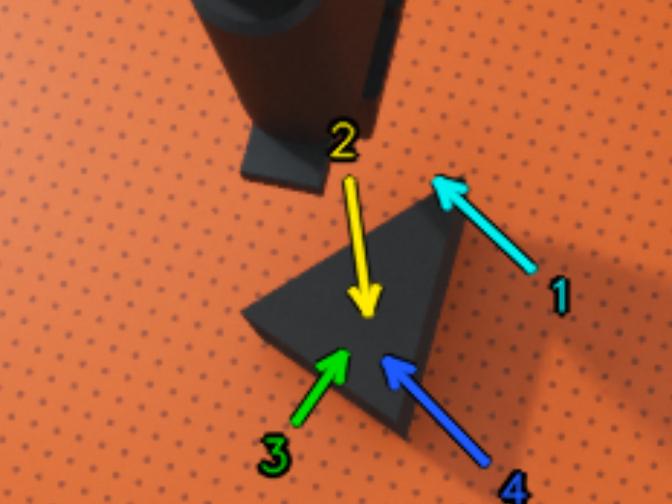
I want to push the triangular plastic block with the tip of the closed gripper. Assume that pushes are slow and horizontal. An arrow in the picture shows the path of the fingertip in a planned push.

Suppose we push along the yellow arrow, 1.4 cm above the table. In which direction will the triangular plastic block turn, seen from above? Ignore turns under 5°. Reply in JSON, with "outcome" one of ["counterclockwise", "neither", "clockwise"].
{"outcome": "neither"}
